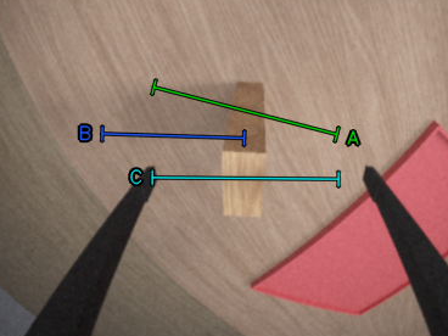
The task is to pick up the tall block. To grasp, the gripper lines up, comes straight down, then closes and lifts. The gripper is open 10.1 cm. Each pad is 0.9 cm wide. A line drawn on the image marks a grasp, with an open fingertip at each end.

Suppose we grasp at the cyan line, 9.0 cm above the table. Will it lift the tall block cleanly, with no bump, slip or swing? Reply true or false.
true
